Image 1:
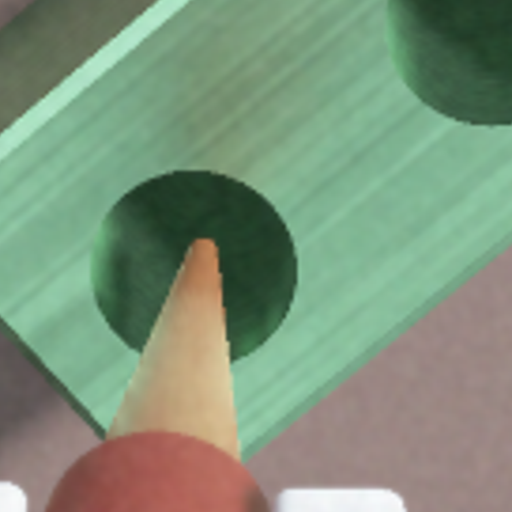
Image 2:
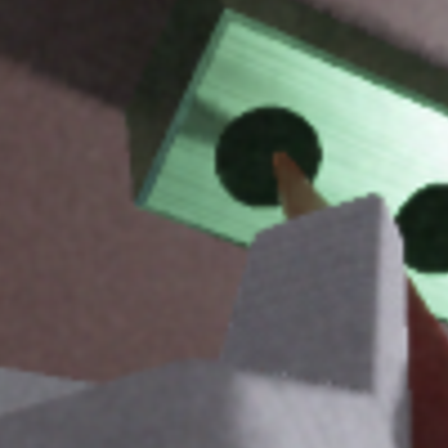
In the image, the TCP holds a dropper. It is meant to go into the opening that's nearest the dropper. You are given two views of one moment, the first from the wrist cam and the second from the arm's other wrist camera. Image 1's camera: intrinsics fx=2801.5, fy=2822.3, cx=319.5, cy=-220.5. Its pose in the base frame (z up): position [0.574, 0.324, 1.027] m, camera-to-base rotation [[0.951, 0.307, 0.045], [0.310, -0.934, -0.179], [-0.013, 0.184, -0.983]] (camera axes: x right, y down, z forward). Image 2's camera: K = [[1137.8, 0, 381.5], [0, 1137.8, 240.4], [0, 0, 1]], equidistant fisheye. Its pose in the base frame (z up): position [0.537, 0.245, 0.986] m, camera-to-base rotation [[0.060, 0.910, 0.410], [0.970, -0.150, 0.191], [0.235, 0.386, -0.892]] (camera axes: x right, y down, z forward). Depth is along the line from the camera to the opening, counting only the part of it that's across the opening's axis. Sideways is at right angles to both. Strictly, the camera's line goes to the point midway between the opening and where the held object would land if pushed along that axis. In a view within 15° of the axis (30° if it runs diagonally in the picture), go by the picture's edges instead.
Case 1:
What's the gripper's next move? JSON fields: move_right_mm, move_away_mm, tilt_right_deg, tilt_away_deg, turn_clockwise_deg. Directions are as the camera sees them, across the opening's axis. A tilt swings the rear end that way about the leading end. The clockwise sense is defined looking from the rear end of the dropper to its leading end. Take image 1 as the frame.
{"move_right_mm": -0.4, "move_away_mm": 1.4, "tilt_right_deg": 0, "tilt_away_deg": 0, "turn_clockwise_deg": 0}
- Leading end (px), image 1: (202, 251)
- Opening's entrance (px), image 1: (193, 270)
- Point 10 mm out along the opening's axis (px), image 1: (184, 328)
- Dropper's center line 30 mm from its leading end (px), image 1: (172, 446)
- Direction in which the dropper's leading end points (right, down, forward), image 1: [0.01, -0.19, 0.98]
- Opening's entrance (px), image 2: (268, 158)
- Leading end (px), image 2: (280, 158)
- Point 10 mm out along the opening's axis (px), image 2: (281, 186)
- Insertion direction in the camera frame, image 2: [-0.24, -0.39, 0.89]
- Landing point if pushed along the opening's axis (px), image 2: (280, 157)
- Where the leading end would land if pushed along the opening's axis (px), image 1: (202, 250)
